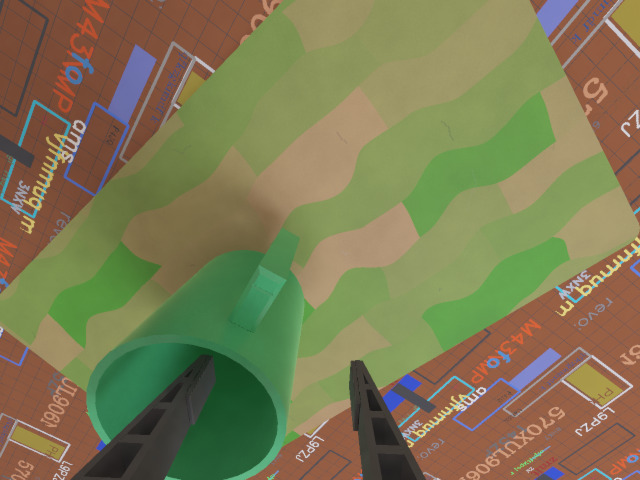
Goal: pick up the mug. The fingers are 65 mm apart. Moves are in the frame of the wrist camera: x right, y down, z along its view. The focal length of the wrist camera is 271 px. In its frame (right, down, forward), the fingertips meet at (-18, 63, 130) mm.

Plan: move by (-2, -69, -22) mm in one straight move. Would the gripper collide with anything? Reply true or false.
true

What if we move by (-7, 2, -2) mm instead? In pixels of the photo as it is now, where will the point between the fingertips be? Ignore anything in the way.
(265, 376)

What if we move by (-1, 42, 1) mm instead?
(280, 456)

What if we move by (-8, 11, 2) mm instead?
(267, 389)

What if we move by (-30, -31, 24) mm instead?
(234, 295)
